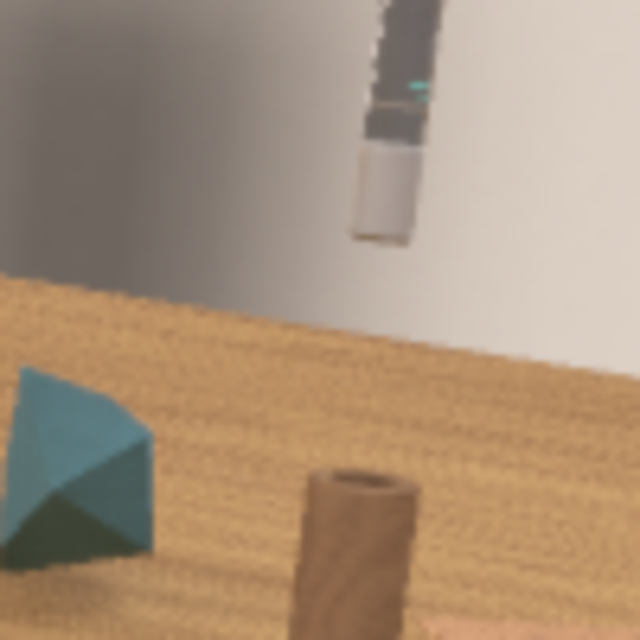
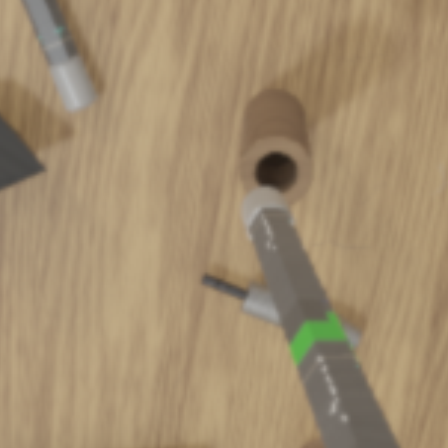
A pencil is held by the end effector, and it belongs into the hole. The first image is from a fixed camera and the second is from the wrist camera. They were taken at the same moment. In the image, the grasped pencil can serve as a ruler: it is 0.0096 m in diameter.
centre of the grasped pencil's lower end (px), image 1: (379, 242)
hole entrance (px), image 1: (364, 479)
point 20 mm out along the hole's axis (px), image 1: (381, 348)
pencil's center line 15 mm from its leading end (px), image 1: (394, 138)
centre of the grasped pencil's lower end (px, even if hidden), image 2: (263, 208)
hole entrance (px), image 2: (276, 172)
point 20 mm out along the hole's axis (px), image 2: (277, 196)
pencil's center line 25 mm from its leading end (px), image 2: (278, 245)
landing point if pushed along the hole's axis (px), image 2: (263, 164)
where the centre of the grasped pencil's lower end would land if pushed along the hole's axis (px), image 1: (349, 480)
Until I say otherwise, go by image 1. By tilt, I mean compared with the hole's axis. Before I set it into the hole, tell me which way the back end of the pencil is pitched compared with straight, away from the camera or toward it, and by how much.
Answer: Away from the camera by 7°
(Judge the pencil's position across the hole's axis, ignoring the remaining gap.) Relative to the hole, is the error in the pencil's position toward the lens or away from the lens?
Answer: Toward the lens
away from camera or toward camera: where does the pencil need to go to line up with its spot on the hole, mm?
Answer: away from camera, 2.8 mm
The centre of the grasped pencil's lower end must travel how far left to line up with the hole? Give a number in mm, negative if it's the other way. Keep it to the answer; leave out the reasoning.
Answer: -2.3
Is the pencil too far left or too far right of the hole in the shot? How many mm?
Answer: Left, 2.3 mm
